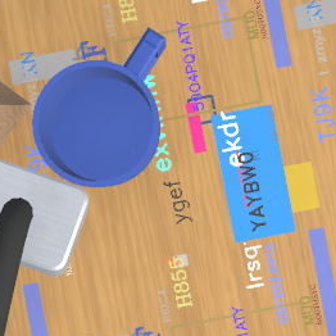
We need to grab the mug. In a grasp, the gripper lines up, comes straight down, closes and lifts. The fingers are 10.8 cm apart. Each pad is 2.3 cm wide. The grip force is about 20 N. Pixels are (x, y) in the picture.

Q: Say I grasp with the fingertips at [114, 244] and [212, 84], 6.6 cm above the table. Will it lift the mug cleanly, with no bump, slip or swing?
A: No
